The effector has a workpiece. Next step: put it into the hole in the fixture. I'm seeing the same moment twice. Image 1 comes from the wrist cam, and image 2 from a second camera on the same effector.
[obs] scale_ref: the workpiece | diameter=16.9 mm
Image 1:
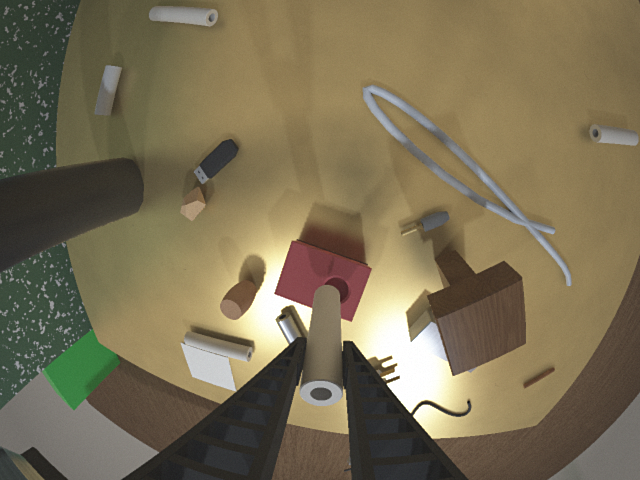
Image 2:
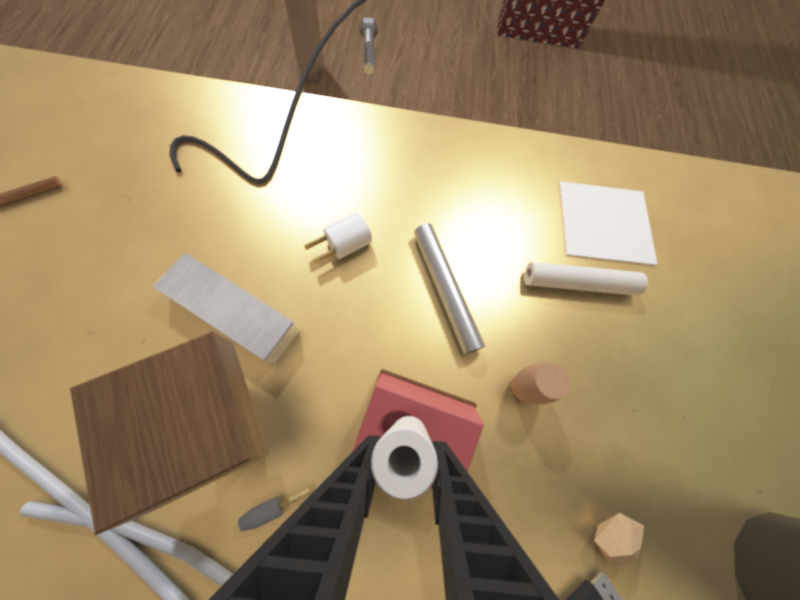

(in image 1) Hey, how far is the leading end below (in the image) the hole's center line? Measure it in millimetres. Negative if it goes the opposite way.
2.1

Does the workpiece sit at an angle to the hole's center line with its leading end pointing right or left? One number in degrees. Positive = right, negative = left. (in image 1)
0.3

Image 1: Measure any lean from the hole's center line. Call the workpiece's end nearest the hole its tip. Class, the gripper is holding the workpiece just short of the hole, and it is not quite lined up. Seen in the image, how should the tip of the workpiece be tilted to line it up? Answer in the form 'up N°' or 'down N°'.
down 16.1°

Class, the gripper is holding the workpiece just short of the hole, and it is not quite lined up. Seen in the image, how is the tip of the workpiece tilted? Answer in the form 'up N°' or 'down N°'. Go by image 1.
up 16.1°
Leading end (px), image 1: (327, 296)
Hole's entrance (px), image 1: (335, 290)
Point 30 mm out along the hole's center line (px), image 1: (336, 299)
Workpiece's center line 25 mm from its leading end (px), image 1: (325, 317)
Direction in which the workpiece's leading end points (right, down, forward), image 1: [0.05, -0.27, 0.96]
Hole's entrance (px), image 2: (398, 430)
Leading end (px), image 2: (409, 434)
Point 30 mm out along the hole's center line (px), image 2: (394, 456)
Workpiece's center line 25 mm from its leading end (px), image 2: (408, 439)
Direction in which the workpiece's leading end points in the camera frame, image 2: [0.04, 0.29, 0.96]
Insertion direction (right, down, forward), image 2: [0.05, 0.01, 1.00]
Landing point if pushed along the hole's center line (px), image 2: (409, 426)
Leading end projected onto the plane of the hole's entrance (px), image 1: (327, 293)
